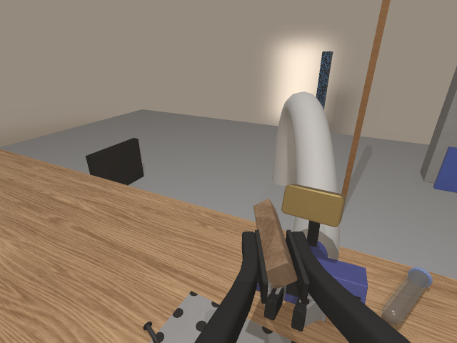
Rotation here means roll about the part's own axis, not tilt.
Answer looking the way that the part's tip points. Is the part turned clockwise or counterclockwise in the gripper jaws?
counterclockwise
